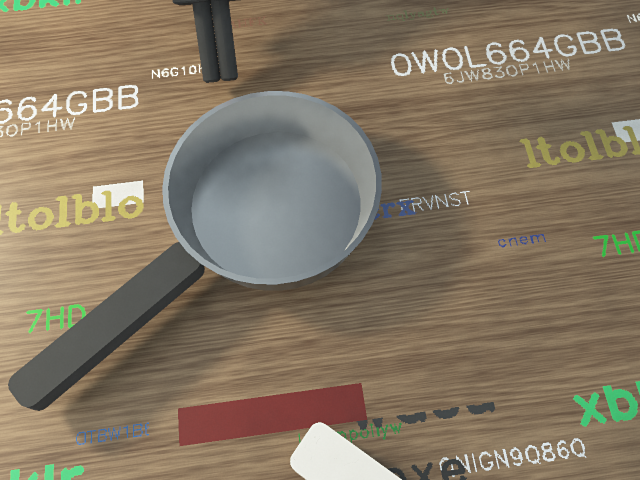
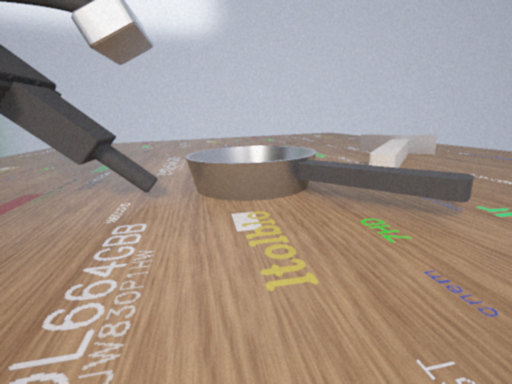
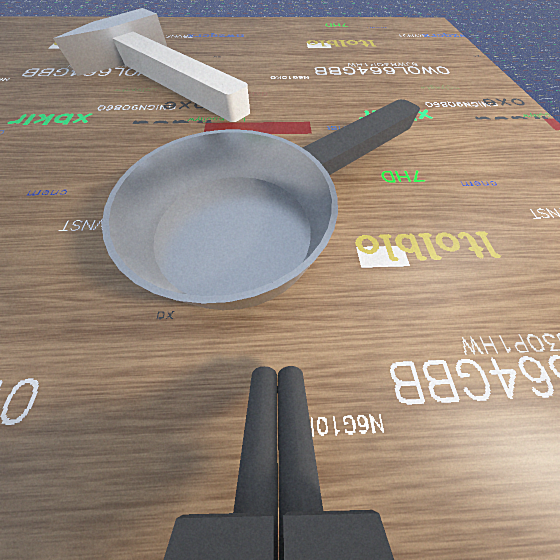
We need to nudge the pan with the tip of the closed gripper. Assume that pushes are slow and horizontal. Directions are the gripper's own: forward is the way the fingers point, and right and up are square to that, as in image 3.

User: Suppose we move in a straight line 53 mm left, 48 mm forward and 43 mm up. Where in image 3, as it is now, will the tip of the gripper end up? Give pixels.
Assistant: (189, 260)

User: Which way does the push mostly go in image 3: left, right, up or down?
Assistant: up

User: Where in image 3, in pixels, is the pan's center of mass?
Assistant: (244, 215)

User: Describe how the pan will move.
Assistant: It slides, and turns clockwise by about 25° (seen from above).
